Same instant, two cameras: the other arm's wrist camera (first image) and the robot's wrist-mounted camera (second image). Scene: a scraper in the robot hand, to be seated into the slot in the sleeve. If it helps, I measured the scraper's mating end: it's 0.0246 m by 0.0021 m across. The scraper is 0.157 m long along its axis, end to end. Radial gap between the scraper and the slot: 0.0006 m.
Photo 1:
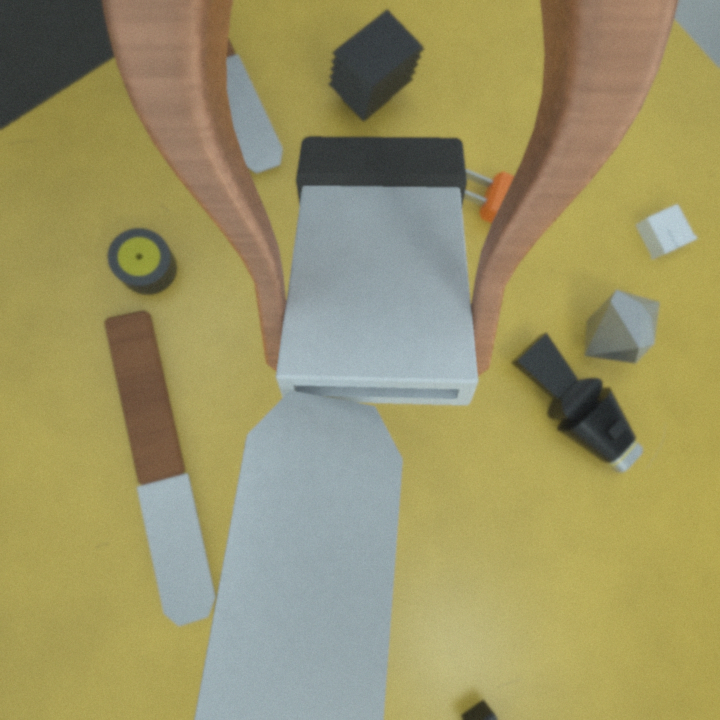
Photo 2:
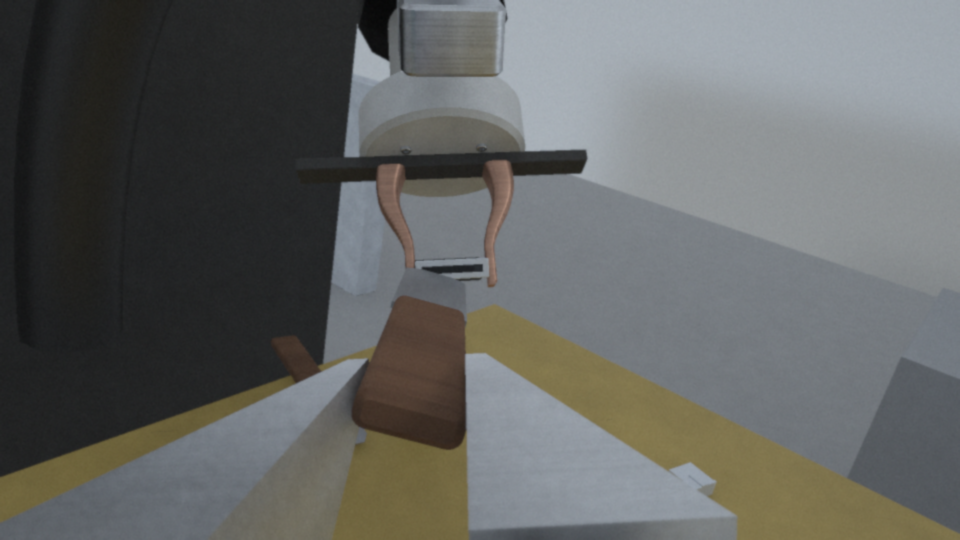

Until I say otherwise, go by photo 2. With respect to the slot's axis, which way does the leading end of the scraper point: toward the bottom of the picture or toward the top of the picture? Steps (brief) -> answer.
Leading end at [436, 274]
50 mm back along its center line: [431, 300]
If it were straight, that would be at [440, 274]
The difference has a component of 26.7 px toward the bottom of the picture
At about 2.9 px/mm, that's 26.7 / 2.9 = 9.2 mm
Its back end leans asin(9.2 / 50) = 11° that way, so its leading end points toward the top of the picture
Answer: up
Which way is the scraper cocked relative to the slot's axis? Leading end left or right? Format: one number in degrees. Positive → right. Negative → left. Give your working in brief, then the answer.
Leading end at [436, 274]
50 mm back along its center line: [431, 300]
If it were straight, that would be at [440, 274]
The difference has a component of 8.9 px left
At about 2.91 px/mm, that's 8.9 / 2.91 = 3.1 mm
Its back end leans asin(3.1 / 50) = 4° that way, so its leading end points right
Answer: 4
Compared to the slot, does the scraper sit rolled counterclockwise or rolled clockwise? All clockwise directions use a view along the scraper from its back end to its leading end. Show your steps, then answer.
Across its leading end, its midline runs from [419, 270] to [452, 279]
Matched to the slot, that would run from [419, 275] to [452, 273]
So it's rolled about 18° clockwise
Answer: clockwise
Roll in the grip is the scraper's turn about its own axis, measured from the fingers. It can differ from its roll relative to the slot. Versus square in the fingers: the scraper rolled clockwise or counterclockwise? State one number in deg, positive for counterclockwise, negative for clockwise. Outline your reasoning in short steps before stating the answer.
Across its leading end, its midline runs from [419, 270] to [452, 279]
Square in the fingers, that would run from [419, 275] to [452, 273]
So it's rolled about 18° clockwise
Answer: -18
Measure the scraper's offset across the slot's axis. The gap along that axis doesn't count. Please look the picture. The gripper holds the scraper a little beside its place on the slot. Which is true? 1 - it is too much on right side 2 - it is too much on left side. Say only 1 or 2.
2
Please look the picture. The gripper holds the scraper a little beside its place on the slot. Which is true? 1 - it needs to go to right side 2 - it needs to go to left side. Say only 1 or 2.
1
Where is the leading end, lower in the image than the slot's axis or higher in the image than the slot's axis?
lower
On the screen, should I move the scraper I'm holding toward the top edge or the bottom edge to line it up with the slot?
top
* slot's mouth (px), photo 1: [376, 392]
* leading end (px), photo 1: [332, 399]
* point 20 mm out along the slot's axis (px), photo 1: [373, 521]
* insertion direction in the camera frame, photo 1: [0.04, -0.85, 0.52]
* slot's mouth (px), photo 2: [452, 269]
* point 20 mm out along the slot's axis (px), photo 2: [455, 268]
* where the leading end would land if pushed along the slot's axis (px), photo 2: [435, 274]
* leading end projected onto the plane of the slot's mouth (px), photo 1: [332, 396]
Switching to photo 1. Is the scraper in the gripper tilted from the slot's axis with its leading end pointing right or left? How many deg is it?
right, 4°
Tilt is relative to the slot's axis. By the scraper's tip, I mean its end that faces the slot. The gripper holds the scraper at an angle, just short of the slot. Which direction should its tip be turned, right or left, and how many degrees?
Left, 4 degrees
